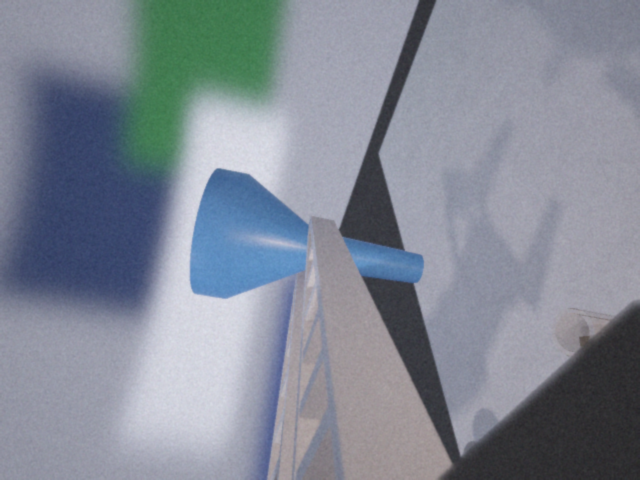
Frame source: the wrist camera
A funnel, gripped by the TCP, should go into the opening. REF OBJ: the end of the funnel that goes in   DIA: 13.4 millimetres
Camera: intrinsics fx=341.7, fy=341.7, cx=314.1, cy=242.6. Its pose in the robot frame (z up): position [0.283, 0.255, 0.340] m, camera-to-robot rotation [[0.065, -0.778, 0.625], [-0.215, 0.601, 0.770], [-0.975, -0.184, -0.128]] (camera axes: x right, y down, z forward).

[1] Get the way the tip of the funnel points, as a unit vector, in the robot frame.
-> [-0.01, -0.03, -1.00]

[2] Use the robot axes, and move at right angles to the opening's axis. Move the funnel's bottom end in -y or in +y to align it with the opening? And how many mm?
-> +y, 5.8 mm

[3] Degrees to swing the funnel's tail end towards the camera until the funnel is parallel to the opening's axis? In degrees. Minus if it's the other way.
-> 2

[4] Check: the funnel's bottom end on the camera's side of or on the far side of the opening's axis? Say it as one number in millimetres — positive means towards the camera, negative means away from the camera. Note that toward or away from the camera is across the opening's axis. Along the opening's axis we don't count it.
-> -2.1

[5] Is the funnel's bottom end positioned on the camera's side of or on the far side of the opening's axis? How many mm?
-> far side, 2.1 mm

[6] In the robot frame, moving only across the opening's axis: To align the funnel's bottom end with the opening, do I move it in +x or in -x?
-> -x

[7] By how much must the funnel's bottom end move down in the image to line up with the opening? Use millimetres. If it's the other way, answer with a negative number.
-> 13.0

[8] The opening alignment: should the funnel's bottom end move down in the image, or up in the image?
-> down
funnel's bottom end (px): [417, 268]
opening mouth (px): [571, 332]
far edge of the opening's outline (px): [555, 328]
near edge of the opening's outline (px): [589, 336]
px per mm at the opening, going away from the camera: 2.4
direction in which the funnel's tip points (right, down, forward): [0.98, 0.18, 0.10]
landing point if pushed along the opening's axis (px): [571, 297]
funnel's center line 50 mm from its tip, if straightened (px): [281, 243]
